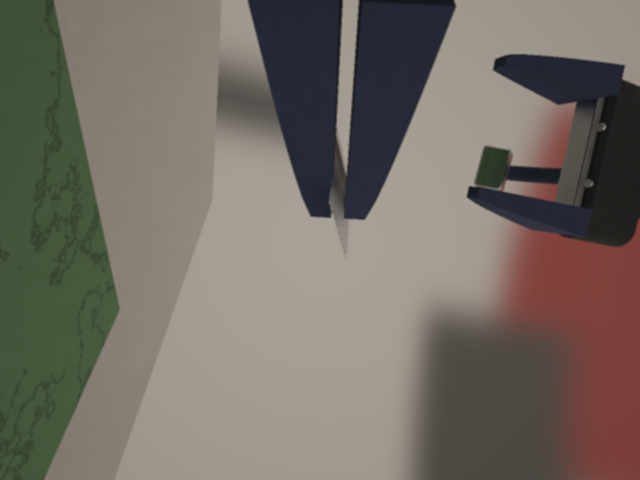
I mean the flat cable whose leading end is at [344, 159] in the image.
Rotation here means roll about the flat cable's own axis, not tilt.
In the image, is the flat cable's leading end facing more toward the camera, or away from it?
Away
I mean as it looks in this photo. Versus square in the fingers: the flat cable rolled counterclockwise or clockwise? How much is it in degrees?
Counterclockwise, 13°
